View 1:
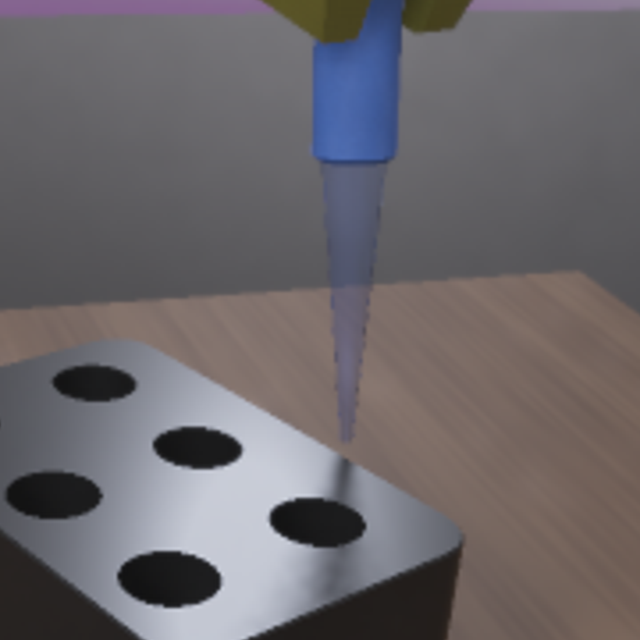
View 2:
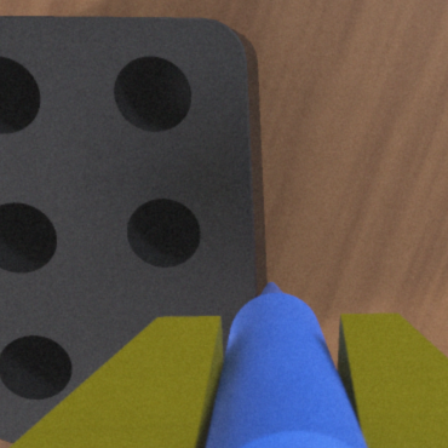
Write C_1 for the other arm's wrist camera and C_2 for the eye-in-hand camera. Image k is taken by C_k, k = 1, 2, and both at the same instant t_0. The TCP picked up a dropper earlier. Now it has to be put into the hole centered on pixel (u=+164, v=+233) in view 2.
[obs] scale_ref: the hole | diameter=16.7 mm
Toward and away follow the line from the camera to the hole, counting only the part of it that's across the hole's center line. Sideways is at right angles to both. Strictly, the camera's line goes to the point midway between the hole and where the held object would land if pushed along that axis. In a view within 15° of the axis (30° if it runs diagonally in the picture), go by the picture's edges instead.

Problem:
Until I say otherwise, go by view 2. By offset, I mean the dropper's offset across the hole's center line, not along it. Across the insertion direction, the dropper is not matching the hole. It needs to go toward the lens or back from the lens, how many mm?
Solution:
Toward the lens, 3.8 mm.

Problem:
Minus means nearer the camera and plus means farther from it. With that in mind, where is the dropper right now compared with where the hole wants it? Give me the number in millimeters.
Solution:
+3.8 mm

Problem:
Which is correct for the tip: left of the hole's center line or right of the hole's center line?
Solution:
Right

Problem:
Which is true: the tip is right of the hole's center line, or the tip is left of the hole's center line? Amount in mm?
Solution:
Right, 27.8 mm

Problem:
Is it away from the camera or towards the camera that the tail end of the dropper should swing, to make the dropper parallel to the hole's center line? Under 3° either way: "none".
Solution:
Away
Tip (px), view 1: (346, 440)
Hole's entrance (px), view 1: (197, 447)
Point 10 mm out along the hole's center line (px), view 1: (201, 398)
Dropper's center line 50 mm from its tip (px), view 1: (353, 168)
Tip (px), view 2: (271, 286)
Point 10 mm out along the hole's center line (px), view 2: (155, 244)
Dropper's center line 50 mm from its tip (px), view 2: (275, 333)
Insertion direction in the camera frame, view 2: [-0.14, -0.23, 0.96]
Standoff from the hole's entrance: 0.8 mm
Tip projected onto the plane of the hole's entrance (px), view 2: (271, 285)
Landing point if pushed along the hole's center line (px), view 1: (345, 444)
